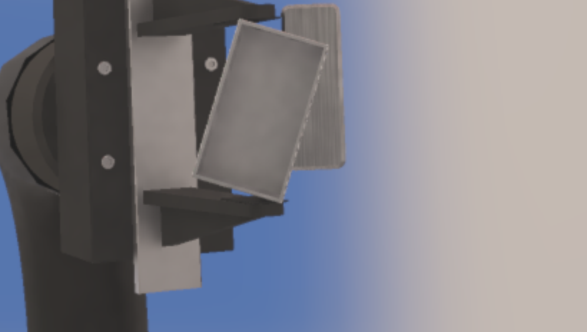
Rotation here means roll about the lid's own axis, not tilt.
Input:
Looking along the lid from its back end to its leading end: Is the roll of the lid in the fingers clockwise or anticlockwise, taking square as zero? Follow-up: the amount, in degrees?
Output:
Anticlockwise, 19°
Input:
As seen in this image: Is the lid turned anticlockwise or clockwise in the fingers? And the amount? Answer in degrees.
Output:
Clockwise, 19°
